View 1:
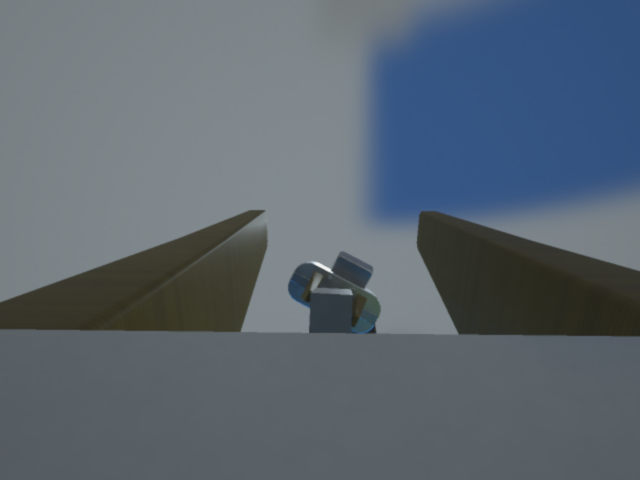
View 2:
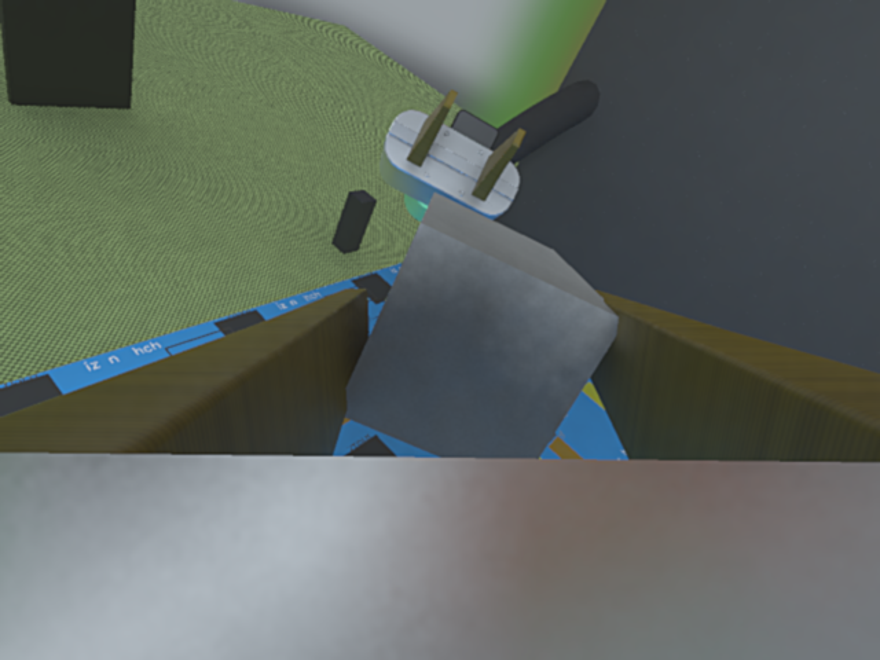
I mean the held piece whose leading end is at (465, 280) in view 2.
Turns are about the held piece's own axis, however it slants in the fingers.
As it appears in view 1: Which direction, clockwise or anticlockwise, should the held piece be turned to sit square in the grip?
clockwise
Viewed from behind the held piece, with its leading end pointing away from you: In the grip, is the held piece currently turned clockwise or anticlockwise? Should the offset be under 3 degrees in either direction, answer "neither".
clockwise
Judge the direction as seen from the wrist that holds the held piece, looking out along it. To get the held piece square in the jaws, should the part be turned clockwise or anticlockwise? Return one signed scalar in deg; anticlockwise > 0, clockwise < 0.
25
